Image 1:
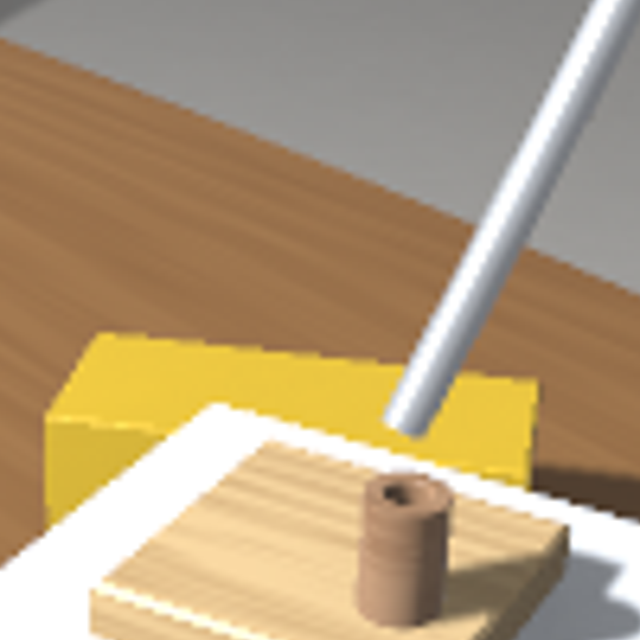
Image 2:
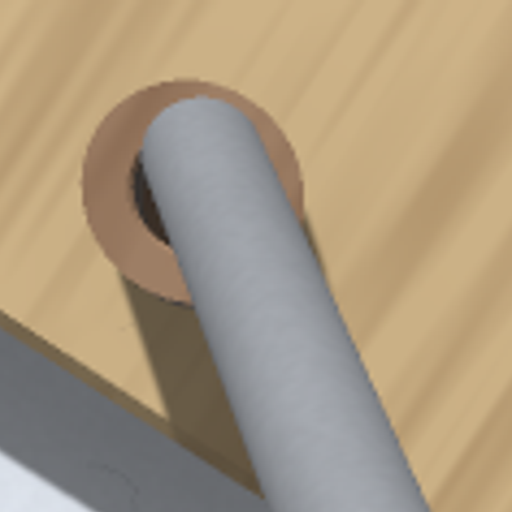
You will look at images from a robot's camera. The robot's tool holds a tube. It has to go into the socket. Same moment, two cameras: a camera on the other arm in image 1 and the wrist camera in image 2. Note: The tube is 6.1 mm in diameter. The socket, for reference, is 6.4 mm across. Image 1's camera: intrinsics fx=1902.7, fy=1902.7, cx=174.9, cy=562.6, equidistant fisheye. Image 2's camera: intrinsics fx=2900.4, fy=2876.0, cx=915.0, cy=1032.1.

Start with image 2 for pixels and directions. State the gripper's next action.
Tilt the tube's rear end 9° left and 25° toward the top of the picture, pivoting on its tip. Shift the tube 0.0008 m left and 0.0013 m toward the bottom of the picture. Then slide it straight in.
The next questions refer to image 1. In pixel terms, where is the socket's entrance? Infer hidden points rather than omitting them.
[408, 492]
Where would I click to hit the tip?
[402, 427]
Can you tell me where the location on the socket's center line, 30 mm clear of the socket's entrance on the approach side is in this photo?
[425, 279]
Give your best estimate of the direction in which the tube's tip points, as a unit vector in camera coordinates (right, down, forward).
[-0.42, 0.85, 0.31]
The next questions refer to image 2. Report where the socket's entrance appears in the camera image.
[193, 192]
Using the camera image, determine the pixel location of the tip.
[202, 156]
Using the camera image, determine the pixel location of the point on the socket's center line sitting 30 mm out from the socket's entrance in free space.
[174, 151]
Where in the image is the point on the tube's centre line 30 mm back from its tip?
[309, 413]
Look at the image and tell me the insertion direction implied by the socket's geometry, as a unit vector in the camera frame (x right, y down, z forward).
[-0.21, -0.22, 0.95]
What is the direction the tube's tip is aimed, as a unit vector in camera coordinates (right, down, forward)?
[-0.33, -0.60, 0.73]
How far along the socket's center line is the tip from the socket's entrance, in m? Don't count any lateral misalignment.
0.0092 m
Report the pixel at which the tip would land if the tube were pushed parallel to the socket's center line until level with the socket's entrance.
[207, 168]
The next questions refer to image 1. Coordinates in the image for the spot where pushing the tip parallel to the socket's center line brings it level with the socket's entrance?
[397, 490]
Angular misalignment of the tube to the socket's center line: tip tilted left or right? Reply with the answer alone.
left
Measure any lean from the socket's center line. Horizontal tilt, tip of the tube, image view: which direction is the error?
Left
